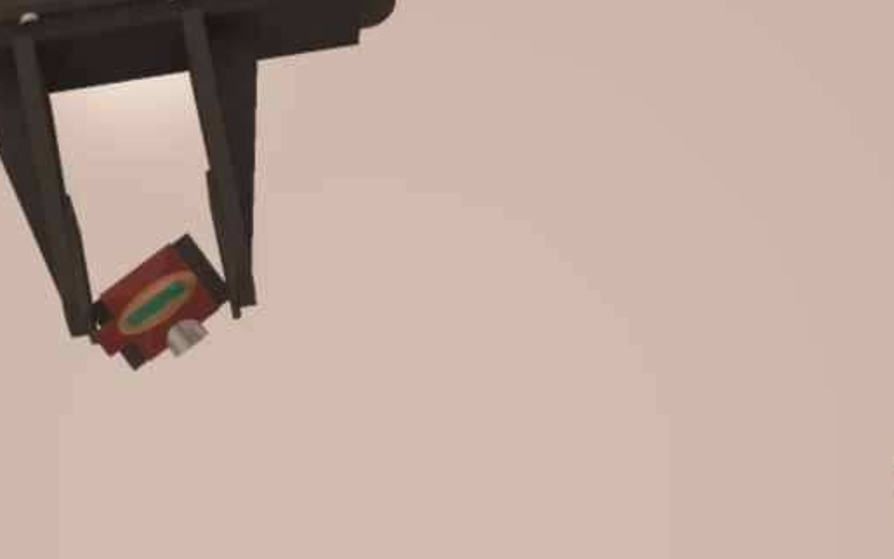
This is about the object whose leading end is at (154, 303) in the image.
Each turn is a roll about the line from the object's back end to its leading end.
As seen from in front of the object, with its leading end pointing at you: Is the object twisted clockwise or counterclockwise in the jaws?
Counterclockwise
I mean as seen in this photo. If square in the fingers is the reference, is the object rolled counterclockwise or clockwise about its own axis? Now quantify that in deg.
26.4° counterclockwise
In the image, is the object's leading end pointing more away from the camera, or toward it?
Toward
